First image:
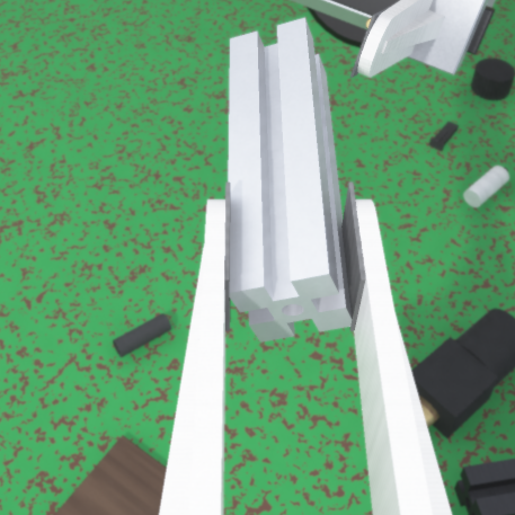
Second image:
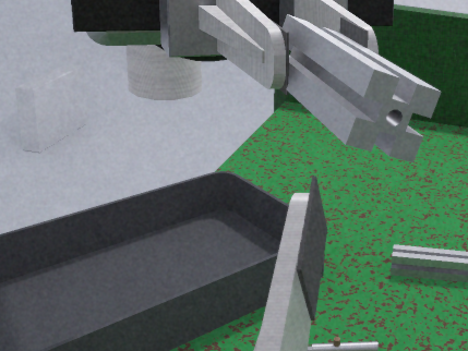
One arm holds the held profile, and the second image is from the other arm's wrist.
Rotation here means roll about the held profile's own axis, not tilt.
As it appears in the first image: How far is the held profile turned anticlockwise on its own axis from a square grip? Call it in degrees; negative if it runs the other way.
20
